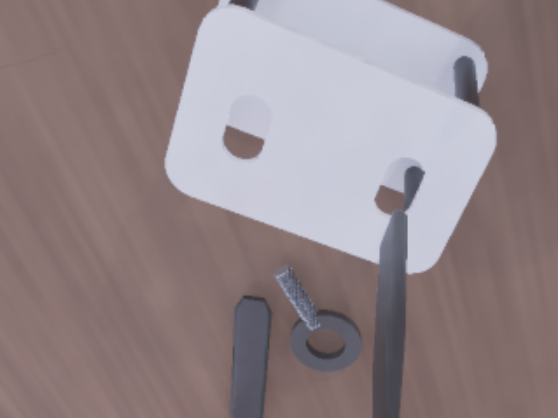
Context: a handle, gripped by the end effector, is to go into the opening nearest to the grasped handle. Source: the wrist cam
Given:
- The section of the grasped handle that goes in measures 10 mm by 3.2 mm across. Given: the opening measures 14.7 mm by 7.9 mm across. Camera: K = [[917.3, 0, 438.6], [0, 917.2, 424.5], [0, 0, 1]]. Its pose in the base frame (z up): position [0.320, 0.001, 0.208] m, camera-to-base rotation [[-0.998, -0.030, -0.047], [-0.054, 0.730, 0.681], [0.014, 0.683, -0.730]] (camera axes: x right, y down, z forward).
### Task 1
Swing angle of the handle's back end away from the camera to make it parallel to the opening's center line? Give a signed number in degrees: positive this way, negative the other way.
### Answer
0
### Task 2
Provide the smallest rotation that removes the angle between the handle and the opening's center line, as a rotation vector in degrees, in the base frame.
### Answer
[0, 0, 0]
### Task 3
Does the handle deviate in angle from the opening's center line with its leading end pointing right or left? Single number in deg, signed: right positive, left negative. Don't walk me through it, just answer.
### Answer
0
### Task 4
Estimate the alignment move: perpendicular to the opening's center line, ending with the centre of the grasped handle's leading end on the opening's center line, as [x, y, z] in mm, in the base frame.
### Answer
[-0.8, -1.8, 0.0]
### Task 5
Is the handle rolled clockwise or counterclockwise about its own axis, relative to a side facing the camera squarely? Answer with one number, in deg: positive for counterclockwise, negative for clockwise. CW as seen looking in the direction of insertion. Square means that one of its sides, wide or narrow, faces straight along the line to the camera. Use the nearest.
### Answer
-17
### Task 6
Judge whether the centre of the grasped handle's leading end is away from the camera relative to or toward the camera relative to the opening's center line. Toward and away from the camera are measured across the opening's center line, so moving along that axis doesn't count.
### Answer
Away
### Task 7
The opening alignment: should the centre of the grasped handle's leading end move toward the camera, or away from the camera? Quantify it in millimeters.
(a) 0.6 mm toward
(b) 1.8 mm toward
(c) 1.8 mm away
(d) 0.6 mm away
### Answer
b
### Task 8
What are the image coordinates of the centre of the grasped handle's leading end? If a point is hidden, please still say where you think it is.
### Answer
(394, 221)
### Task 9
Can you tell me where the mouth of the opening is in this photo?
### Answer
(399, 189)
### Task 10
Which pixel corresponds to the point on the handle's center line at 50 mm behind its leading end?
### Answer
(387, 385)
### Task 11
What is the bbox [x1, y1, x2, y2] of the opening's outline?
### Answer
[374, 157, 424, 219]
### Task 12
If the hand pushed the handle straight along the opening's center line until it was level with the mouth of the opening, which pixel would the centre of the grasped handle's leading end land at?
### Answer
(395, 197)
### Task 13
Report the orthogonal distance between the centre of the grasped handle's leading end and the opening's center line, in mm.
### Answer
2.0 mm
